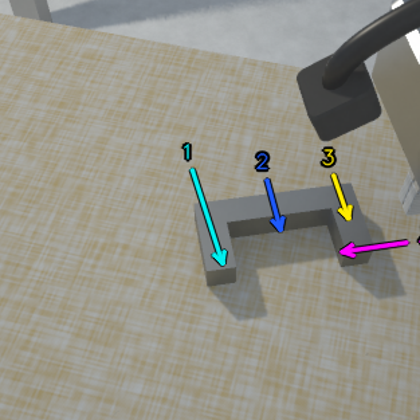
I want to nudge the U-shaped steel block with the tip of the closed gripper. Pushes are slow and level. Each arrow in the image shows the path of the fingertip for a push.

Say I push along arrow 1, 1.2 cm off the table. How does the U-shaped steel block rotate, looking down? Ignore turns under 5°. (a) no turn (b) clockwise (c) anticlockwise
c
